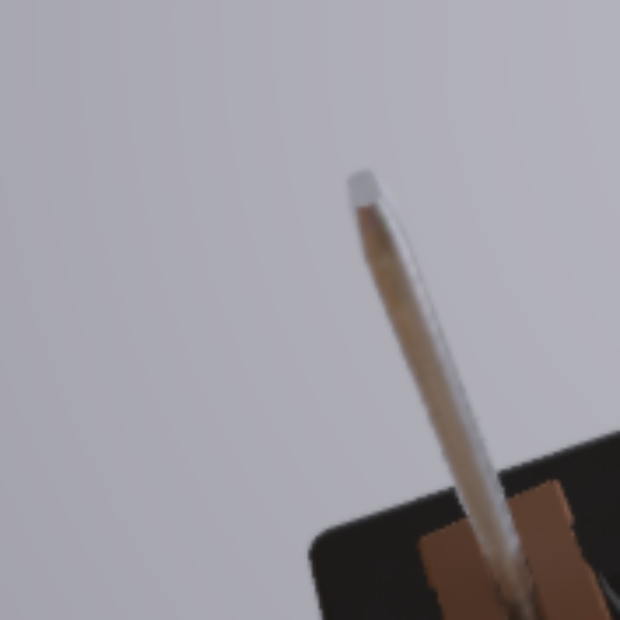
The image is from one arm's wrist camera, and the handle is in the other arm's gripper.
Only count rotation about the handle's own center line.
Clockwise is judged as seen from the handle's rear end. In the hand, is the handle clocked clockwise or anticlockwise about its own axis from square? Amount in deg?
0.1° clockwise
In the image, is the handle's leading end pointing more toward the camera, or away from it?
toward
